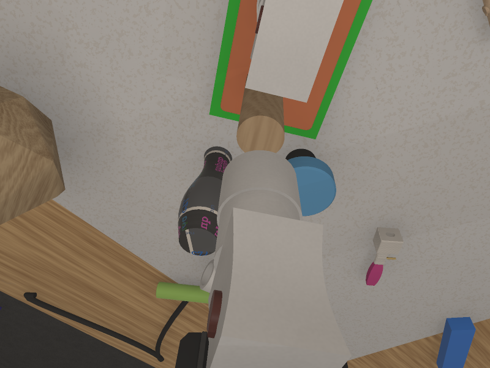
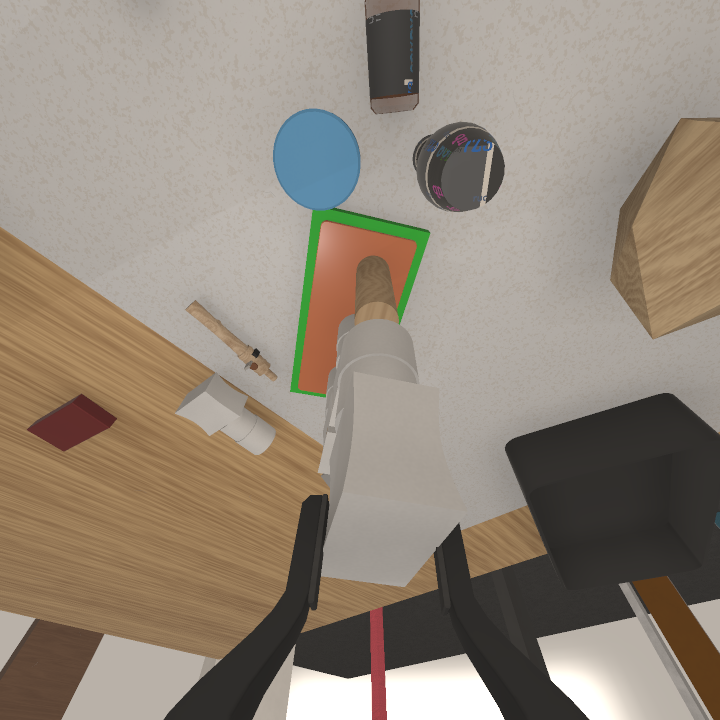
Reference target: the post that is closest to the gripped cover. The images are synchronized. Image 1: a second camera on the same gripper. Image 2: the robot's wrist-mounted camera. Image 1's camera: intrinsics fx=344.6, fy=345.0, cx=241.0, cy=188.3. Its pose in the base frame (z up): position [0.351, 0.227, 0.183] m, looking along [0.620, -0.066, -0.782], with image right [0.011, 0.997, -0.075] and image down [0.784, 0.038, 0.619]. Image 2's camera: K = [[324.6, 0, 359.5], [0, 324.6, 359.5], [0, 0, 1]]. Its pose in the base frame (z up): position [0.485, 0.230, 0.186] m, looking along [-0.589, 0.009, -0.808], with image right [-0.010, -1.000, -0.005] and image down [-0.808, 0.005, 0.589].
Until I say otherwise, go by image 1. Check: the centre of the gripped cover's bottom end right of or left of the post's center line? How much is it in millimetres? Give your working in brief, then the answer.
Leading end at [259, 181], post at [260, 137]
Gap along the axis ≈ 24.5 mm
Pushed straight on, it lands at [261, 143]
Its miss has a component of 1.5 px right
Scale that way ≈ 2.57 px/mm
Offset = 1.5 / 2.57 = 0.6 mm
Answer: Right, 0.6 mm

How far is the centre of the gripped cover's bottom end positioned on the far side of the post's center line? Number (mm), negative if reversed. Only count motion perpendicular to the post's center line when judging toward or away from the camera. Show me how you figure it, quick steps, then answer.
Image 1: leading end at [259, 181], post at [260, 137]
Image 2: leading end at [377, 349], post at [376, 321]
Let g be the gap along the axis, d the offset away from image 1's camera, and s the offset to the right in image 1
s ≈ 0.6 mm
In image 1 it looks 14.6 mm out along the axis: 0.5 g + 0.87 d = 14.6
In image 2 it looks 9.6 mm out along the axis: 0.49 g - 0.86 d - 0.1 s = 9.6
Solving: g = 24.5 mm, d = 2.7 mm
Answer: +2.7
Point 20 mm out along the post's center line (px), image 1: [258, 167]
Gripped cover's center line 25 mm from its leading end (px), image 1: [259, 234]
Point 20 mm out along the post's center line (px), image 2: [378, 348]
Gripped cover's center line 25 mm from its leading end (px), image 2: [378, 398]
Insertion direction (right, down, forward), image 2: [0.00, -0.59, 0.81]
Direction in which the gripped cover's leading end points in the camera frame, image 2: [0.04, -0.60, 0.80]
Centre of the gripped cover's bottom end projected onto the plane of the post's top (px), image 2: [375, 316]
